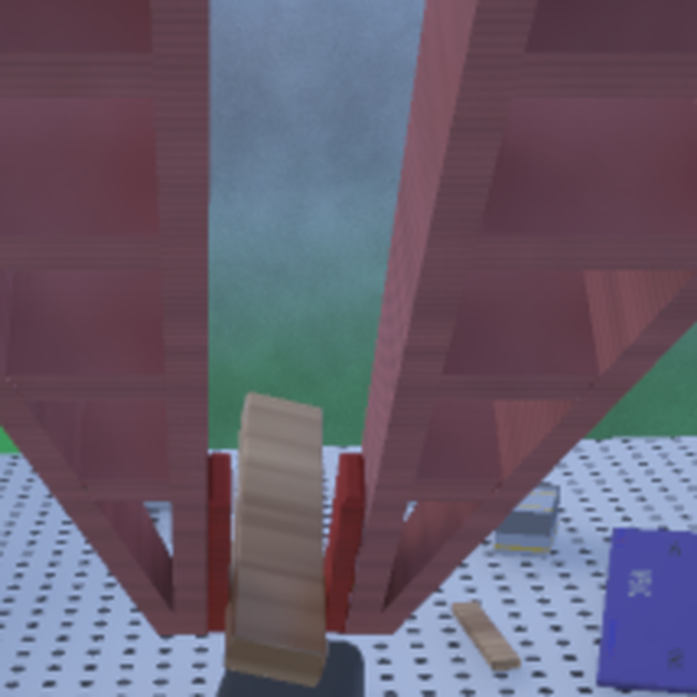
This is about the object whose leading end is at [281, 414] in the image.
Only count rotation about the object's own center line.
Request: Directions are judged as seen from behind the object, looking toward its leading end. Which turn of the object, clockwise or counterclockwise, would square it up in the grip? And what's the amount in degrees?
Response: Counterclockwise, 12°
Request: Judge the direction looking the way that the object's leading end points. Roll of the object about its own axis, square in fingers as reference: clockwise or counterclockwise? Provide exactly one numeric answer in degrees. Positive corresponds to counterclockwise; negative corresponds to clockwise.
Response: -12
